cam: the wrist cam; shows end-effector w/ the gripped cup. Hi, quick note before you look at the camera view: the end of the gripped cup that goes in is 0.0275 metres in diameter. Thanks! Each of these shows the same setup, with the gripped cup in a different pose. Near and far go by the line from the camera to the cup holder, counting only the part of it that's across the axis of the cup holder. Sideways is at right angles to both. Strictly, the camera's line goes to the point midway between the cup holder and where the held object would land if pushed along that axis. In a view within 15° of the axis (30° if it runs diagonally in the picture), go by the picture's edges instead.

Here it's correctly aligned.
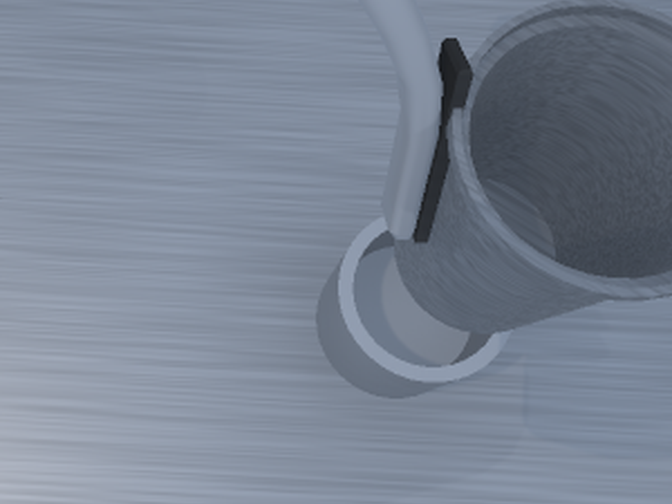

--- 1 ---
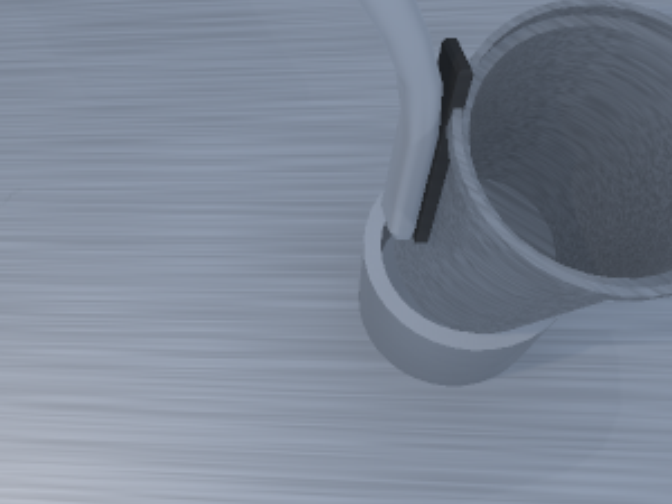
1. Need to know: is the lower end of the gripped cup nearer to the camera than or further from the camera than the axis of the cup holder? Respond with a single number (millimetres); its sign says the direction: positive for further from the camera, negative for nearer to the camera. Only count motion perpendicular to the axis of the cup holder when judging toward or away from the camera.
-2
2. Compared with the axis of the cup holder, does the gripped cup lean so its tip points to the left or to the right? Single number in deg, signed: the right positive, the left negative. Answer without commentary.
-10

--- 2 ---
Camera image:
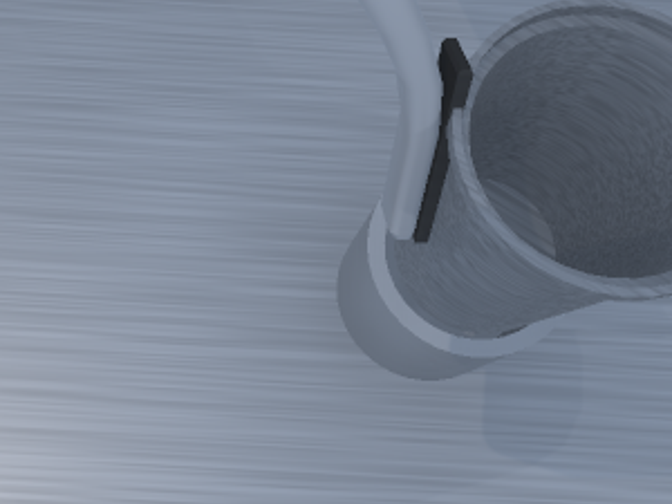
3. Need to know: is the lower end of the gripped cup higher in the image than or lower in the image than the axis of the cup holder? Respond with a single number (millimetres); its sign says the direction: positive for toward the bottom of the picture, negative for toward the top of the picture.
1
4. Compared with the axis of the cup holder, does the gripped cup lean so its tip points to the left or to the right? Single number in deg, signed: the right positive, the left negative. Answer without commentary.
0
